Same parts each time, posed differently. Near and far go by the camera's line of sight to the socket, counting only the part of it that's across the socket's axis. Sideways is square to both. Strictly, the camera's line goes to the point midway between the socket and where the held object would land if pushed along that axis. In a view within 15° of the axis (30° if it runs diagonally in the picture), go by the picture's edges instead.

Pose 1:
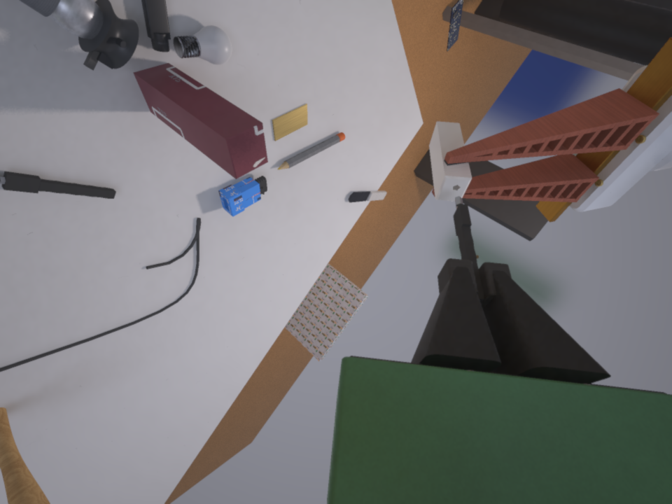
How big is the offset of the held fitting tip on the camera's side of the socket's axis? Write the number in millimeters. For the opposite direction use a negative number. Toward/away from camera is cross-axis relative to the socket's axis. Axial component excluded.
0
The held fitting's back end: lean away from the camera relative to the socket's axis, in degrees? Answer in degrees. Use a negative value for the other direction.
0
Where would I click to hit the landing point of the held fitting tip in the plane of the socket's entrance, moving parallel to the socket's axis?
(456, 187)
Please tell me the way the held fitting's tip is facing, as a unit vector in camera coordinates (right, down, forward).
[0.11, -0.81, 0.58]
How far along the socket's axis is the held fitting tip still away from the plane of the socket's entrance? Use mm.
8 mm

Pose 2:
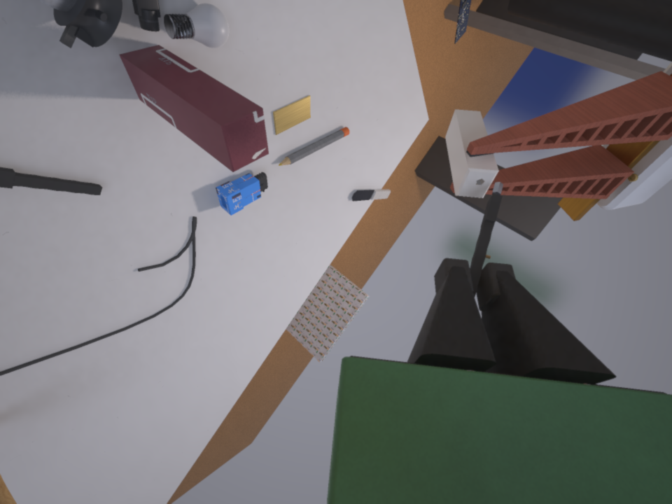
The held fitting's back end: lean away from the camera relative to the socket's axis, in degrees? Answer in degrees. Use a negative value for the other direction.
9
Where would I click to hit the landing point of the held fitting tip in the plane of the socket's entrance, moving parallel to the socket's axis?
(498, 181)
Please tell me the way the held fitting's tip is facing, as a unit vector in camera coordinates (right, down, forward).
[0.36, -0.90, 0.24]
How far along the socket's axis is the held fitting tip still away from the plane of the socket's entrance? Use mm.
2 mm

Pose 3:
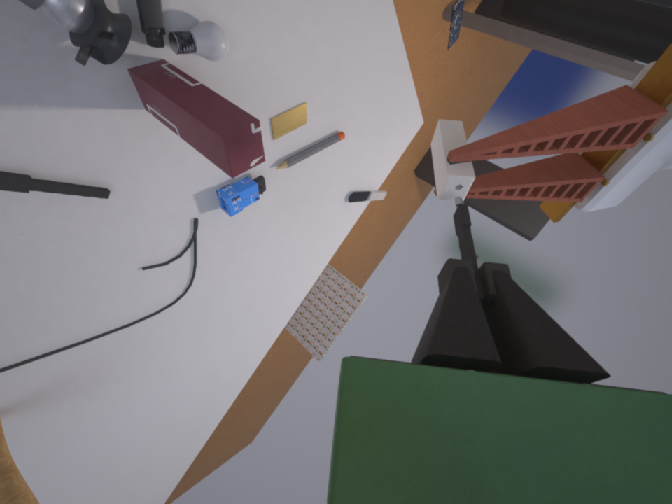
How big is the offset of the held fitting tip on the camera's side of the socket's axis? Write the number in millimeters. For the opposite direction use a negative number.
-3
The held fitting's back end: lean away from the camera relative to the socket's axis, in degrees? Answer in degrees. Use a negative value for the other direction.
0
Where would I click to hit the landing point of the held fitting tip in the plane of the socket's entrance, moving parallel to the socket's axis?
(456, 192)
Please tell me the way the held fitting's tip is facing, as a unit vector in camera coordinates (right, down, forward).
[0.11, -0.81, 0.58]
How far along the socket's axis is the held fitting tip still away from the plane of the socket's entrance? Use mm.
5 mm

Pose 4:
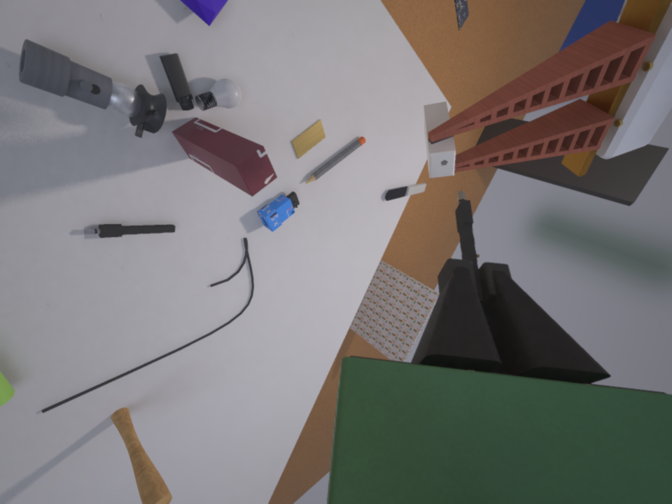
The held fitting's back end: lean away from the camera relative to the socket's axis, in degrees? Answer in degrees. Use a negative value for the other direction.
5
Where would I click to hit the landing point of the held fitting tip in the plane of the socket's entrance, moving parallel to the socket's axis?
(455, 162)
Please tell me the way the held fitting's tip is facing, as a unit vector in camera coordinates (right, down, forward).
[0.11, -0.86, 0.50]
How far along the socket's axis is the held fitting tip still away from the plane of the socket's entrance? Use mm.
26 mm

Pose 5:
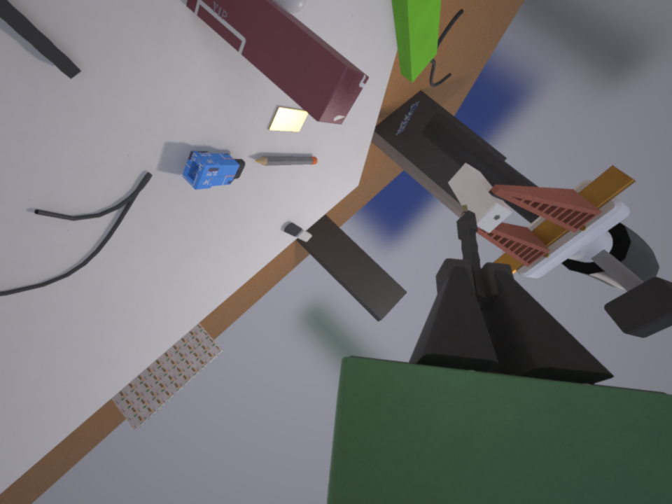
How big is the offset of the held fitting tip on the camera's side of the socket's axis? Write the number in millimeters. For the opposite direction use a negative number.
29
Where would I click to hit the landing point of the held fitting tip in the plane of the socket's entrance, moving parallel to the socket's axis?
(459, 198)
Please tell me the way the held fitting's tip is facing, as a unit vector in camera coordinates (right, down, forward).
[0.20, -0.72, 0.66]
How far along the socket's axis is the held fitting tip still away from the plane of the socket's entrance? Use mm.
9 mm

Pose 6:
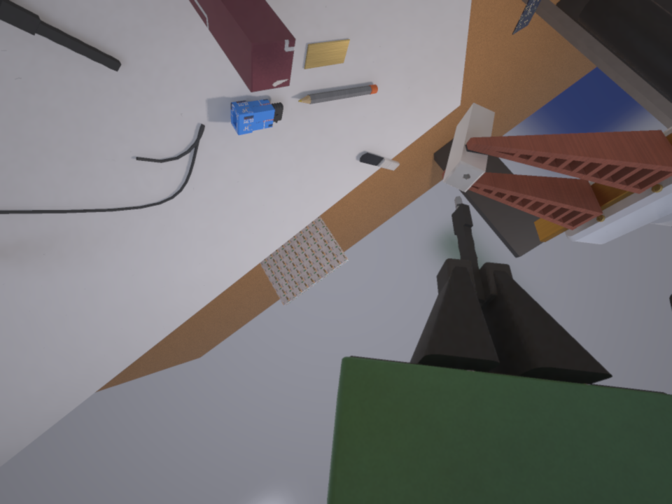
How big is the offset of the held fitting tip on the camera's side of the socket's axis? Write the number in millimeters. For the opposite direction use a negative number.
-5
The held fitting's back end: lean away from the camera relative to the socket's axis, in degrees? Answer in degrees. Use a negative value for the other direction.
-2
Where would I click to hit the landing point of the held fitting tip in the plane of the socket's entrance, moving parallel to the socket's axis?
(461, 183)
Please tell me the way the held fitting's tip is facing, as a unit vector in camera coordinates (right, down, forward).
[0.11, -0.81, 0.58]
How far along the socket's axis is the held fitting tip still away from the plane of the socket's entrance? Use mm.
12 mm
